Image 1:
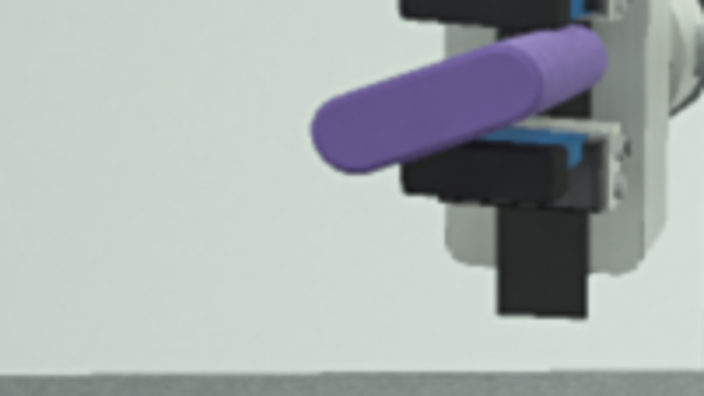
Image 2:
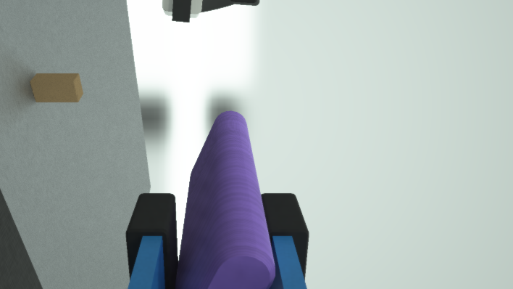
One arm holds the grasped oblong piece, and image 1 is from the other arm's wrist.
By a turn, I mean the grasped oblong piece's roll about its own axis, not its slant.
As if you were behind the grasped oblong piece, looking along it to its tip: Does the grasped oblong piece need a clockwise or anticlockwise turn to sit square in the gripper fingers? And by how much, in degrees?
Anticlockwise, 24°
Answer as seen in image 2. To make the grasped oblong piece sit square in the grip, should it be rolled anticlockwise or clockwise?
Anticlockwise
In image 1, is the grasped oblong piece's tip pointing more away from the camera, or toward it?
Toward
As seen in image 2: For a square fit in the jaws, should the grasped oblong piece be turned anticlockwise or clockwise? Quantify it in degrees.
Anticlockwise, 24°
